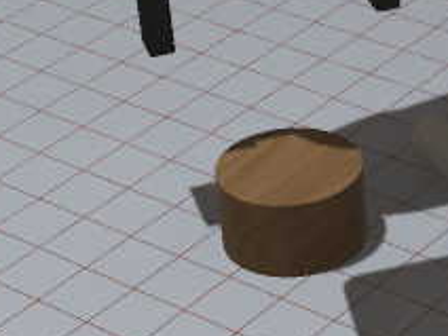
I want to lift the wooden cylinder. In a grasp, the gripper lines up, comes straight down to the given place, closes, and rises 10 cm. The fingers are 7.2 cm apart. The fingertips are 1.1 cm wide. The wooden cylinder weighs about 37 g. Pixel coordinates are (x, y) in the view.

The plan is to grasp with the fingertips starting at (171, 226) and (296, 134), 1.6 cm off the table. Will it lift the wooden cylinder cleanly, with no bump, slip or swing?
No.
